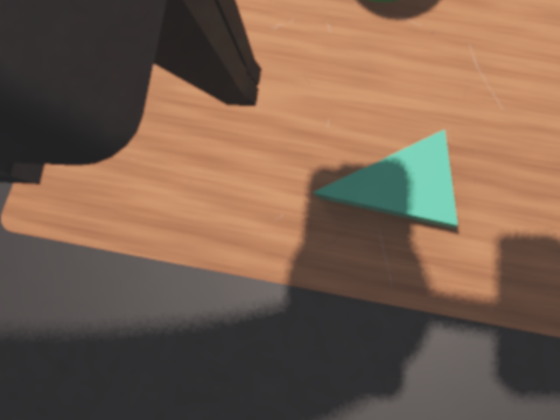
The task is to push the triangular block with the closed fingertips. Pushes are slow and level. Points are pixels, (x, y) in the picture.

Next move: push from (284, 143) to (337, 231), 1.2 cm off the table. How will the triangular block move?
It slides, and turns counterclockwise by about 35° (seen from above).
